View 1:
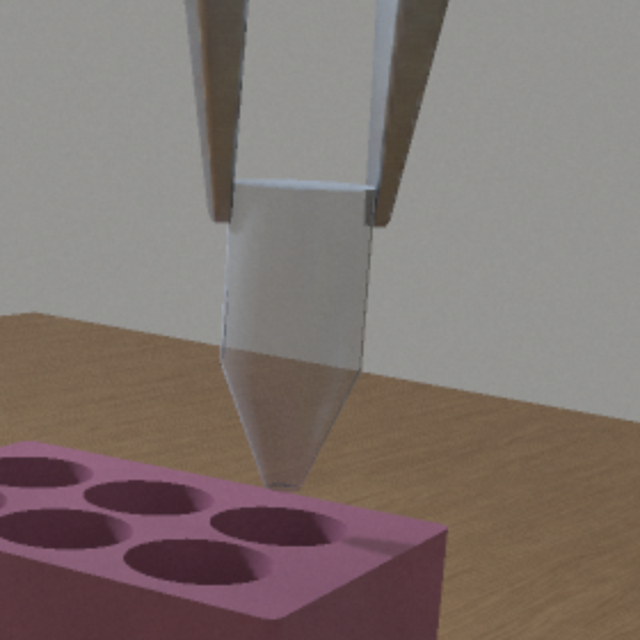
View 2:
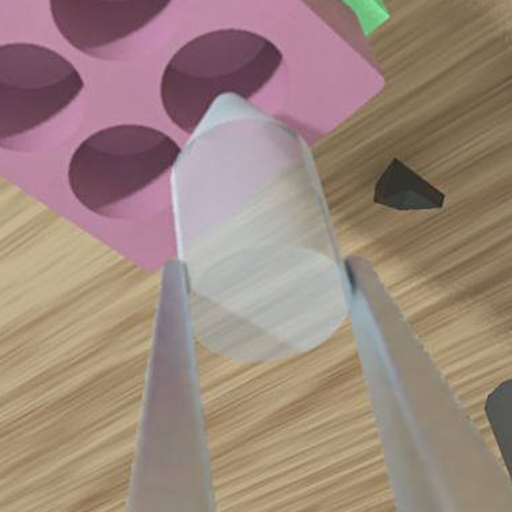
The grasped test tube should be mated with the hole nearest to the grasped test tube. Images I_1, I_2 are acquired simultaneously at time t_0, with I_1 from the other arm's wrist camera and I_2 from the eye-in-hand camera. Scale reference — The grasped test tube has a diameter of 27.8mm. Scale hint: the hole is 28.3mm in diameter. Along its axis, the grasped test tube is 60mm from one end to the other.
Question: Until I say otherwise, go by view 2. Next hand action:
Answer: It's lined up and straight, so guide it straight in.
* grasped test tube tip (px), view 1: [282, 488]
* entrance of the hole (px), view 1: [279, 525]
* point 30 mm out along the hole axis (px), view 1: [289, 380]
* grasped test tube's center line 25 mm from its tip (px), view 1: [290, 365]
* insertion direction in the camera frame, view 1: [-0.04, 0.97, 0.23]
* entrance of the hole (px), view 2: [224, 87]
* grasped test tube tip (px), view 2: [228, 106]
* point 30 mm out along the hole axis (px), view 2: [240, 169]
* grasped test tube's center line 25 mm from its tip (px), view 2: [242, 178]
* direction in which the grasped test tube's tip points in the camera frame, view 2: [-0.01, -0.69, 0.72]
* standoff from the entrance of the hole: 8 mm
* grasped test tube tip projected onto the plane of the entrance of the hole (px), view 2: [224, 86]
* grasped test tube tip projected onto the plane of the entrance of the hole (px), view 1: [279, 525]
